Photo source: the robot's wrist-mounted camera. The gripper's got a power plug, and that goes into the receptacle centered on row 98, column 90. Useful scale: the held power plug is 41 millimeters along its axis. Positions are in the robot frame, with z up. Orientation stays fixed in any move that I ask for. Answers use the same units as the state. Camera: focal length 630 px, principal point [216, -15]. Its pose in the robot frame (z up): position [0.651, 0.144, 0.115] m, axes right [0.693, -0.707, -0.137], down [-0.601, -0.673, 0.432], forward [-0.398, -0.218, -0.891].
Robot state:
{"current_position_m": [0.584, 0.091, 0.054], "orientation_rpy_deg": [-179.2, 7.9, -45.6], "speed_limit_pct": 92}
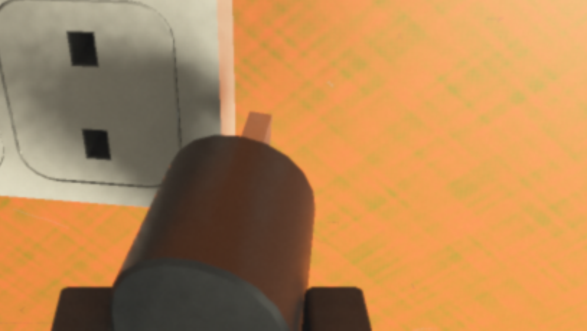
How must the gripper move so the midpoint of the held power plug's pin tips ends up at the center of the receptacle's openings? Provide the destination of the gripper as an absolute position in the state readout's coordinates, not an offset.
[0.569, 0.122, 0.051]
